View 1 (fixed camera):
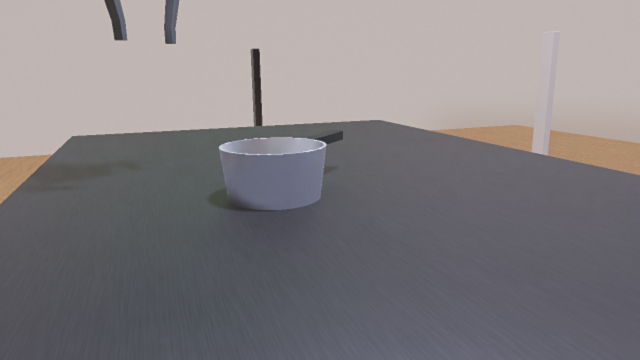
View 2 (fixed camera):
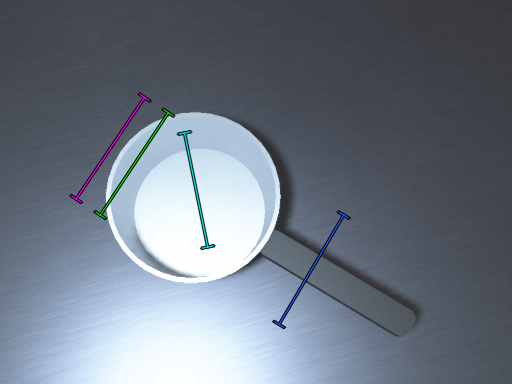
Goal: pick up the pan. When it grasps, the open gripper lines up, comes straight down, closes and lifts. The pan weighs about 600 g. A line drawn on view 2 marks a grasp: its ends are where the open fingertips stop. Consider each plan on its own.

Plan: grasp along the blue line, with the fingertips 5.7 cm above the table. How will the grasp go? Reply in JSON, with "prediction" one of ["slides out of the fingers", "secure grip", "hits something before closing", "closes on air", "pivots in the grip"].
{"prediction": "pivots in the grip"}

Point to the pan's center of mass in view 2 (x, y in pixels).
[205, 210]

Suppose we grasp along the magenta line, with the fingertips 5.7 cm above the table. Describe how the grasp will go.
The fingers miss it, and close on air.
